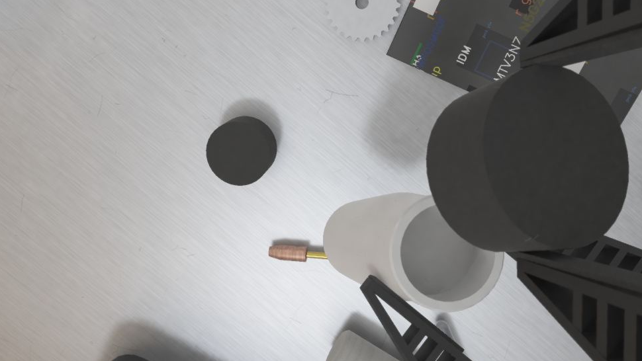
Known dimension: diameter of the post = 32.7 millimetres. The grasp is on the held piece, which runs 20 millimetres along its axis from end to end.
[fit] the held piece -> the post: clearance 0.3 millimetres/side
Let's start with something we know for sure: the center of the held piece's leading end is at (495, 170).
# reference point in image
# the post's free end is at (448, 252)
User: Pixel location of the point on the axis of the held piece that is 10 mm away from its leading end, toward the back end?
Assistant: (526, 162)

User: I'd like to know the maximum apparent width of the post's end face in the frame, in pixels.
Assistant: 115

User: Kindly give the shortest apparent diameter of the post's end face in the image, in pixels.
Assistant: 110

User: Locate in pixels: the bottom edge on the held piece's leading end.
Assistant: (503, 252)

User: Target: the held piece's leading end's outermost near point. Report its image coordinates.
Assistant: (425, 168)

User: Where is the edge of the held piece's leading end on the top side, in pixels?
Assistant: (487, 91)

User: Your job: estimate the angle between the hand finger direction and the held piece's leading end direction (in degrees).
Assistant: 14

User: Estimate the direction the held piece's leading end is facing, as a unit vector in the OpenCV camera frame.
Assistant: [-0.38, 0.14, 0.91]

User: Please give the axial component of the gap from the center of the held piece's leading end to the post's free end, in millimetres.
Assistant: 31.0

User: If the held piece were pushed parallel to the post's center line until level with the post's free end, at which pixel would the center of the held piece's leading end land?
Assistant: (449, 179)

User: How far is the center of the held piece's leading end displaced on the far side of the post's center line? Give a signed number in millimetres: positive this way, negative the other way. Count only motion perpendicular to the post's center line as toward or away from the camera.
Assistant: 1.6

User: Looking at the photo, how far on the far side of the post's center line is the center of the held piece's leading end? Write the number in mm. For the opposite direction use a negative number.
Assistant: 1.6

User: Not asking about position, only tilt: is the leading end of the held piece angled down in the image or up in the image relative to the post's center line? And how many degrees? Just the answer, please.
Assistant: 4° down

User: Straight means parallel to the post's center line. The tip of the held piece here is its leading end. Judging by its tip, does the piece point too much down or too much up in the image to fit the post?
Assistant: down

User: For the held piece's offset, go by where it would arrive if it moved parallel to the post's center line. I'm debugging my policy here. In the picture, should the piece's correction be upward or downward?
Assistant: Downward

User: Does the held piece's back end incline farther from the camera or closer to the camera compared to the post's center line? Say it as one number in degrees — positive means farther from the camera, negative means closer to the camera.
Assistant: 16

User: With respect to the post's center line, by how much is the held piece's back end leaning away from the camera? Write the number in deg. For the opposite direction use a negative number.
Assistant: 16
